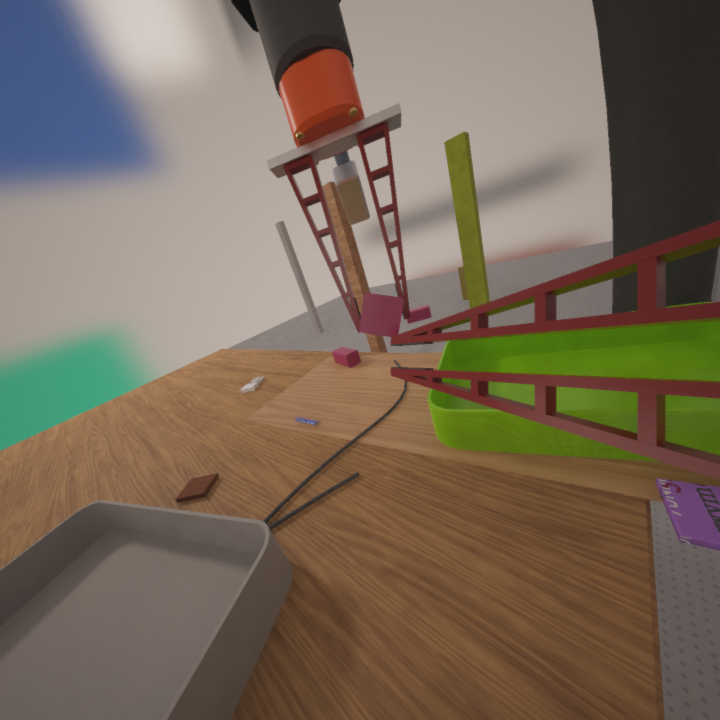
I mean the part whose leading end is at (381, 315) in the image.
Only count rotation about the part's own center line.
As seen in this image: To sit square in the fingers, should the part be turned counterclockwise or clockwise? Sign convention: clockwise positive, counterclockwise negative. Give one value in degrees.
-24

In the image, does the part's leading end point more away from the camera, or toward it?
toward

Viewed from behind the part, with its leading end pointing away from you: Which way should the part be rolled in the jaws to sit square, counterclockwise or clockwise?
clockwise
